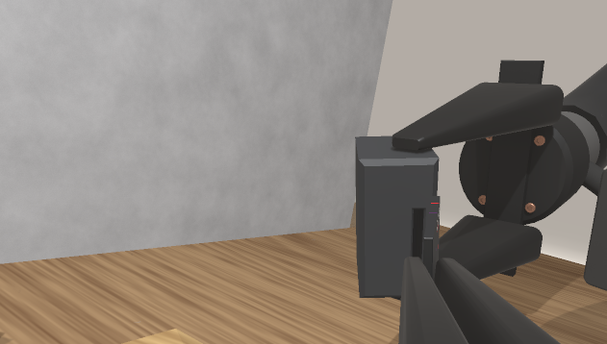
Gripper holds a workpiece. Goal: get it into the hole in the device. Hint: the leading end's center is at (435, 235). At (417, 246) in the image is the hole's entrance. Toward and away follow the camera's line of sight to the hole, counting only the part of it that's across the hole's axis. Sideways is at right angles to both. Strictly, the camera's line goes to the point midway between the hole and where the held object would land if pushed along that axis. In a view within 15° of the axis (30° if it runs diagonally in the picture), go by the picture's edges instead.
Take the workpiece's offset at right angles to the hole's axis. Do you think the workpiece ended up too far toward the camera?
Yes
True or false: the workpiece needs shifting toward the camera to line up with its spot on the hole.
False
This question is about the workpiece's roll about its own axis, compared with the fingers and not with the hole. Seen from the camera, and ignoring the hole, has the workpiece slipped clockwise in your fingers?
No
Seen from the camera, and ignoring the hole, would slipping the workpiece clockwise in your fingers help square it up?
Yes
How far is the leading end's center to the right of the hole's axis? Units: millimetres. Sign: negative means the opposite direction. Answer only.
6
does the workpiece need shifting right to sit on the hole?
no
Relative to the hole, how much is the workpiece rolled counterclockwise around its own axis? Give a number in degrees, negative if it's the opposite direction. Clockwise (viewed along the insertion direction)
1
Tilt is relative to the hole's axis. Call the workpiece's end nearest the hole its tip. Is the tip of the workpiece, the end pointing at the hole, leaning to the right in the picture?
Yes
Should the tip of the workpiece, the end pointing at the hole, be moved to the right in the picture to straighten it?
No
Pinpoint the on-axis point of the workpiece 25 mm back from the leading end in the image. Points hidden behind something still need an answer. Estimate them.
(429, 272)
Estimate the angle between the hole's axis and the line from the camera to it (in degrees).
25°
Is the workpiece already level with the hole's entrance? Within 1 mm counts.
No
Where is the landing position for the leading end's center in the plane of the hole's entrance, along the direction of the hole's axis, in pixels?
(427, 217)
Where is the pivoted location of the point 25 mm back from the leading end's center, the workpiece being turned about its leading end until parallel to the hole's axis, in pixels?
(453, 273)
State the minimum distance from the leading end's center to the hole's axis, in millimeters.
10 mm
